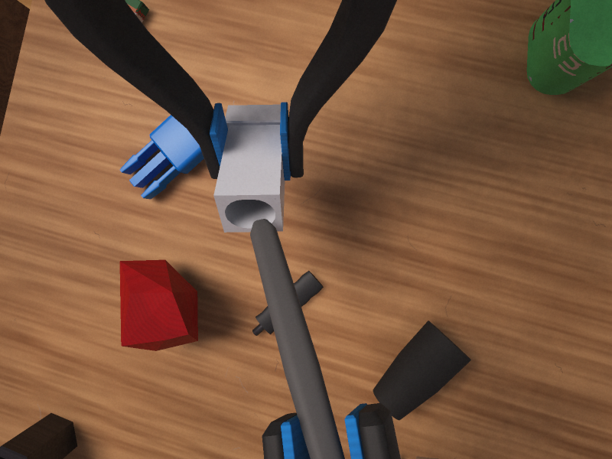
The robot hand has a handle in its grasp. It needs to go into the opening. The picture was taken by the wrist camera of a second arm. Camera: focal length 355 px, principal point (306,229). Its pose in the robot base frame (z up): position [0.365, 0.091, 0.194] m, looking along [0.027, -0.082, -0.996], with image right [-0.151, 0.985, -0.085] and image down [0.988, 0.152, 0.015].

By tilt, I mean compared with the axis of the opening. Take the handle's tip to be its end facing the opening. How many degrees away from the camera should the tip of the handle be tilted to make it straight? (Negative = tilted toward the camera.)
-4°
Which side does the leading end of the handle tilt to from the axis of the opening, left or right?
Left
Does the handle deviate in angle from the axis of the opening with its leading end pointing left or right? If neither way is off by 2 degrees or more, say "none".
Left
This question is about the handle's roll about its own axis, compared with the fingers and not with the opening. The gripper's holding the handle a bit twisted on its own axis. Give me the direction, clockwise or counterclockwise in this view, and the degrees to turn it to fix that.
Counterclockwise, 22°
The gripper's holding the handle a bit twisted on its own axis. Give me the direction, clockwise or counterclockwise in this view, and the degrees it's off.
Clockwise, 22°
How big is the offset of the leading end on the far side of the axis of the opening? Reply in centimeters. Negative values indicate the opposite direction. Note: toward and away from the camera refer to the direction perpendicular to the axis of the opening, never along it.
0.17
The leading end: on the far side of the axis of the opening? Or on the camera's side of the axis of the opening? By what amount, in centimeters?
Far side, 0.17 cm
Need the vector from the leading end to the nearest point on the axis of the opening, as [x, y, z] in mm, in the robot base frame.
[-1.0, -3.2, 2.0]
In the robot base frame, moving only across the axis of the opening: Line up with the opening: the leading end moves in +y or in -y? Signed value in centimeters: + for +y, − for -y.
-0.32
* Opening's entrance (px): (250,214)
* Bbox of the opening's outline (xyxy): [225, 199, 275, 228]
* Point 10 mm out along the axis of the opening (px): (247,239)
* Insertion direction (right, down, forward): [-0.01, -0.76, 0.65]
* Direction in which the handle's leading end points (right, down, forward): [-0.28, -0.72, 0.63]
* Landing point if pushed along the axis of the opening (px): (261,219)
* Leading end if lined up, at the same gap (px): (249,218)
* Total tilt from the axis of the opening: 16 degrees
